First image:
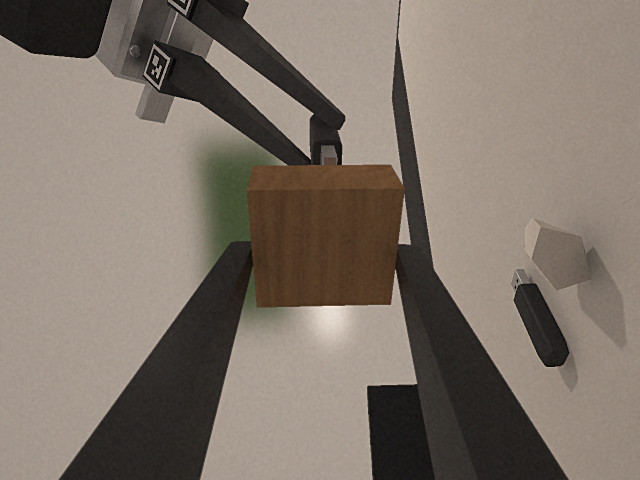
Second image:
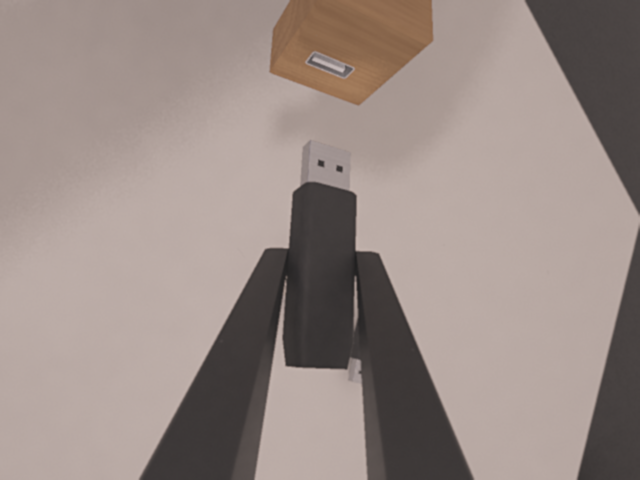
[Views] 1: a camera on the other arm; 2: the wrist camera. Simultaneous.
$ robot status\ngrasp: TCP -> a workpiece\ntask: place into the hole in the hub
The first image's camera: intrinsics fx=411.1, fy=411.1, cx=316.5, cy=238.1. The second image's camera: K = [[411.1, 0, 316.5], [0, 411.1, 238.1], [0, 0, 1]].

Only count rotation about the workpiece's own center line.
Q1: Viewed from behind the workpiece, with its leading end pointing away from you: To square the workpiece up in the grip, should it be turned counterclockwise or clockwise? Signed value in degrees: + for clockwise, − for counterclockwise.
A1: -29
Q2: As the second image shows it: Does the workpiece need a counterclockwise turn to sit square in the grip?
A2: Yes
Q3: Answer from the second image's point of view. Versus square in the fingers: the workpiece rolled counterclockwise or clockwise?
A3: Clockwise
